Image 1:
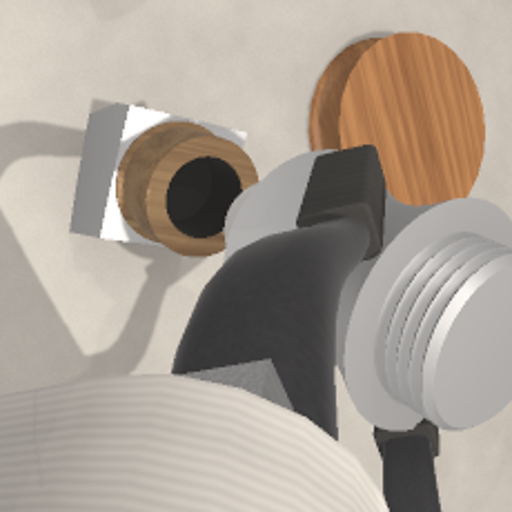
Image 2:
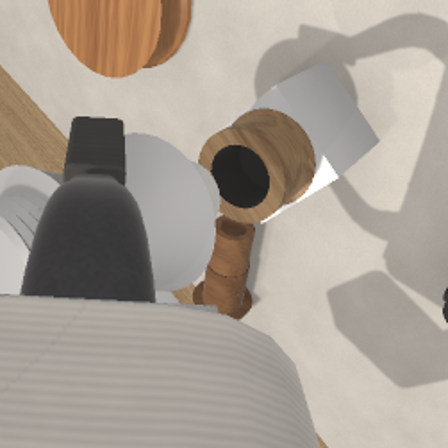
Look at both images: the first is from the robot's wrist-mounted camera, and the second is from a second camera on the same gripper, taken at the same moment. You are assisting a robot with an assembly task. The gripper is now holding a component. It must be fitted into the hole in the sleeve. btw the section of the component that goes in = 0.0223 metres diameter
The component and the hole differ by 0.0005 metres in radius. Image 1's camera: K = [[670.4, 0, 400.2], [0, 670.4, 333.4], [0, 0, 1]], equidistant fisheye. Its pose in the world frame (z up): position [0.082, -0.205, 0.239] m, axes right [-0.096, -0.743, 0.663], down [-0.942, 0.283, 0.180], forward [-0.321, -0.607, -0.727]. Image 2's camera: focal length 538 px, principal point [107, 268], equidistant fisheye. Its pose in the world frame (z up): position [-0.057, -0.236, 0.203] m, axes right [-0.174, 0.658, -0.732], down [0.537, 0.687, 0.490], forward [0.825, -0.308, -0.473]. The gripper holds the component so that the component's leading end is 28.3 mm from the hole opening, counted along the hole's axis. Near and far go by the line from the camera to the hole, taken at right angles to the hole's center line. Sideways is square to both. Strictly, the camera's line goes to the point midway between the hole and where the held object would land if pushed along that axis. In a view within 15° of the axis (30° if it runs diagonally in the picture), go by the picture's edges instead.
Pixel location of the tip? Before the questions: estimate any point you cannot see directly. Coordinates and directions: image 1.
[262, 223]
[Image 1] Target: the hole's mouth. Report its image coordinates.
[204, 197]
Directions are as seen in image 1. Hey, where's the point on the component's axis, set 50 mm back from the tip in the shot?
[400, 296]
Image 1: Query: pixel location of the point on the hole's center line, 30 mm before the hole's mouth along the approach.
[252, 221]
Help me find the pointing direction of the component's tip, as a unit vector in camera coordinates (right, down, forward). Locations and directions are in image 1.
[-0.67, -0.39, 0.63]
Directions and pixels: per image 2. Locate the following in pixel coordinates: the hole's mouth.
[239, 177]
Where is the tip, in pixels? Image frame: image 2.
[190, 194]
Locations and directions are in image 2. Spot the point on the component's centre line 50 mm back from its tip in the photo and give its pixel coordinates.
[72, 246]
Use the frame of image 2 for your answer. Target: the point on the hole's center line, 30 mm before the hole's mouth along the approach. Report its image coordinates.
[193, 207]
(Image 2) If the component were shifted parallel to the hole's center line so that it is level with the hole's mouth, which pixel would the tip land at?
[234, 167]
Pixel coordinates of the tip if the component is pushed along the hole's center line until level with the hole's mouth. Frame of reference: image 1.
[215, 201]
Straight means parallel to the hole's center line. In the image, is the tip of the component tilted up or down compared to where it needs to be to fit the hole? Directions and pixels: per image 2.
down
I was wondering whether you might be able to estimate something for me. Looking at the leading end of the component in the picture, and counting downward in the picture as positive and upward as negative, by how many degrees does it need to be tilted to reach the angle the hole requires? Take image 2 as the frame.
-5.1°
